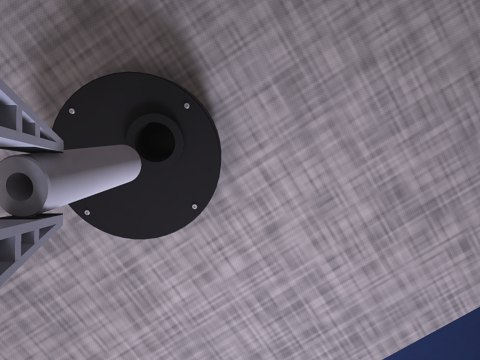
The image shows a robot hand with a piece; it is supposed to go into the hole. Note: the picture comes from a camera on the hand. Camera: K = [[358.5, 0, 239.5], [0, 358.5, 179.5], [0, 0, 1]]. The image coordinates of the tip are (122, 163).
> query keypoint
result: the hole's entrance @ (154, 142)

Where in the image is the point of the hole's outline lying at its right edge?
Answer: (175, 142)

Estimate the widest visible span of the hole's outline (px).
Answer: 41 px

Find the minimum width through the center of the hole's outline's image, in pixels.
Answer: 39 px

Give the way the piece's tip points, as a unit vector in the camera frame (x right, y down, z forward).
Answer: [0.09, -0.14, 0.99]

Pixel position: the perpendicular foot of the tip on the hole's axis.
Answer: (147, 147)

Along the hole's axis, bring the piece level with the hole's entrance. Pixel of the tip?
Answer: (132, 157)

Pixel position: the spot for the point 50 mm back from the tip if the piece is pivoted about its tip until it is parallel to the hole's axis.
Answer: (97, 180)

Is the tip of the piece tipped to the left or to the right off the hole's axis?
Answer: right

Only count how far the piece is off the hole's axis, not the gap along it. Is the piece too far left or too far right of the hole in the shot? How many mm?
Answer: Left, 17.2 mm

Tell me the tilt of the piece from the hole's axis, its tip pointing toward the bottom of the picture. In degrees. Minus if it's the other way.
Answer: 5

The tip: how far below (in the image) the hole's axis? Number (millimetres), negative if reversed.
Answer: 11.1

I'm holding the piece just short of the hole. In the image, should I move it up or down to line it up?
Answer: up
